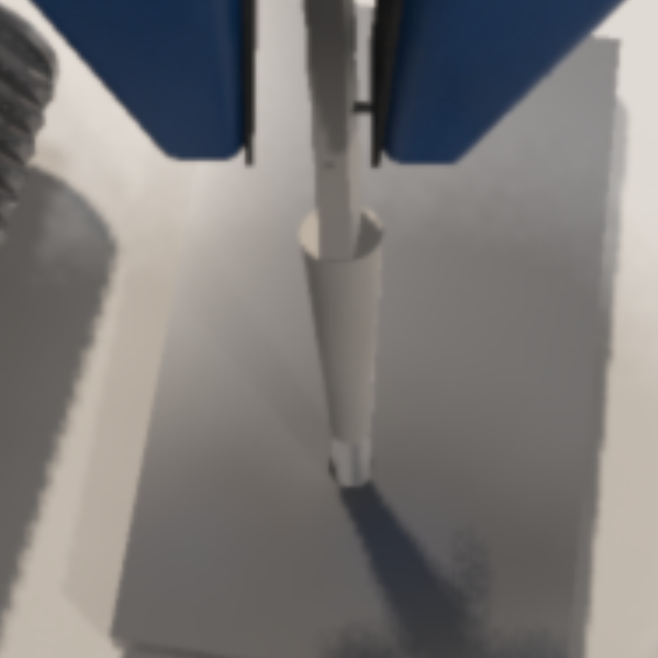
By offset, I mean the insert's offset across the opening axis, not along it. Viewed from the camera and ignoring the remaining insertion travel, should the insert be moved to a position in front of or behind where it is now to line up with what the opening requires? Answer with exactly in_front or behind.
behind
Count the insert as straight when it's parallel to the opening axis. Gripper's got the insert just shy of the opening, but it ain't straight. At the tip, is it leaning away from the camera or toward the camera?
Toward
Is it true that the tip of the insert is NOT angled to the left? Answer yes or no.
yes
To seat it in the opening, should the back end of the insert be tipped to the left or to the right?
right
